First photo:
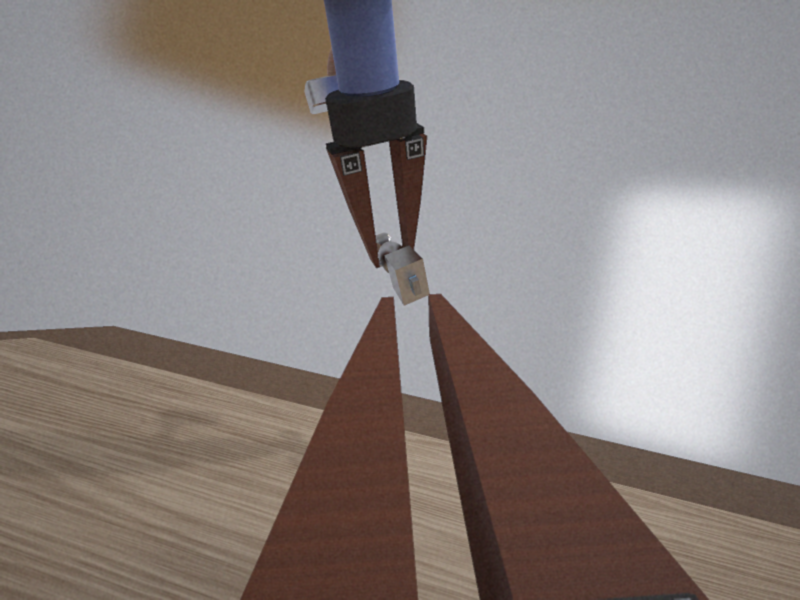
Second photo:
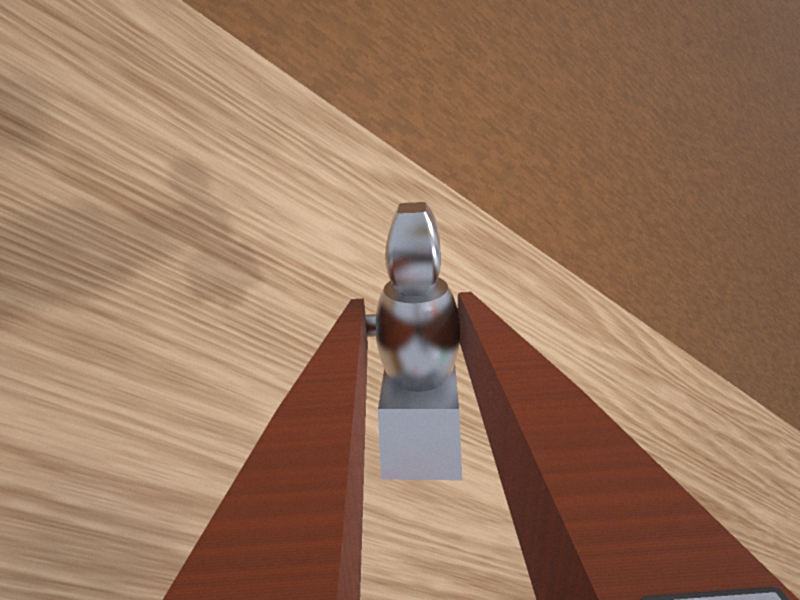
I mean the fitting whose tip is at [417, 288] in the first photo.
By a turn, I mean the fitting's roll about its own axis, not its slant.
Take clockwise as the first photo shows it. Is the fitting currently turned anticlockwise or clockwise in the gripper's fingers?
anticlockwise

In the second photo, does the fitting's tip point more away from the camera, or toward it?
away
